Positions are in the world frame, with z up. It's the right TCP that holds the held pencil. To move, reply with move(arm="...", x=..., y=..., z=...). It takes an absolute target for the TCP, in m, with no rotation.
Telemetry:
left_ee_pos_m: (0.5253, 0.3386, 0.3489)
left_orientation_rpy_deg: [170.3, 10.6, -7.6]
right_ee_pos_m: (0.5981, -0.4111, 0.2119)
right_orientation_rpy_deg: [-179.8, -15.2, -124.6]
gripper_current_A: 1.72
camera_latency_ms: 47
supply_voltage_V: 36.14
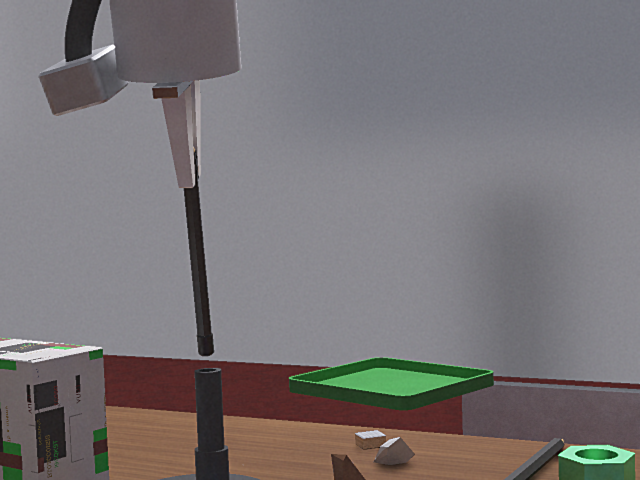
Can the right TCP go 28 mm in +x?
move(arm="right", x=0.6261, y=-0.4111, z=0.2119)

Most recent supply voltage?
36.14 V
